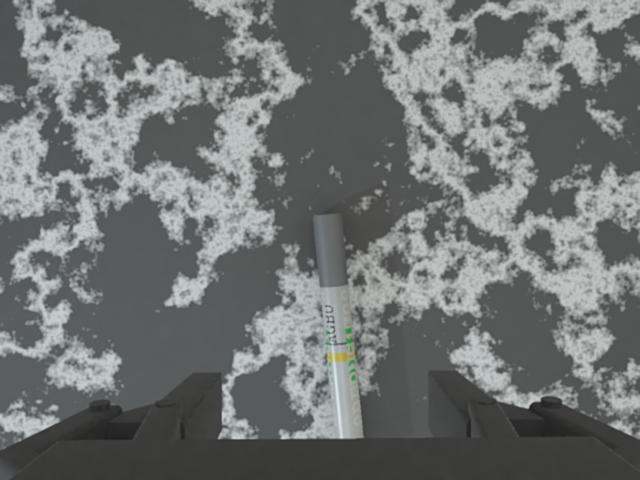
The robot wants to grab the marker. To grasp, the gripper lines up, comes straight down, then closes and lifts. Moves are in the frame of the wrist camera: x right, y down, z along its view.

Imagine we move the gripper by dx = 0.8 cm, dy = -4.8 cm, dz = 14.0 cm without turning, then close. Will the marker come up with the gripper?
Yes

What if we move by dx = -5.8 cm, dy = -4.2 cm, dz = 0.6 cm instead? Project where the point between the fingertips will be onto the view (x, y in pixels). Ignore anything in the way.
(139, 260)

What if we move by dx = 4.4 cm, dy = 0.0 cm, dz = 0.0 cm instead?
(471, 401)
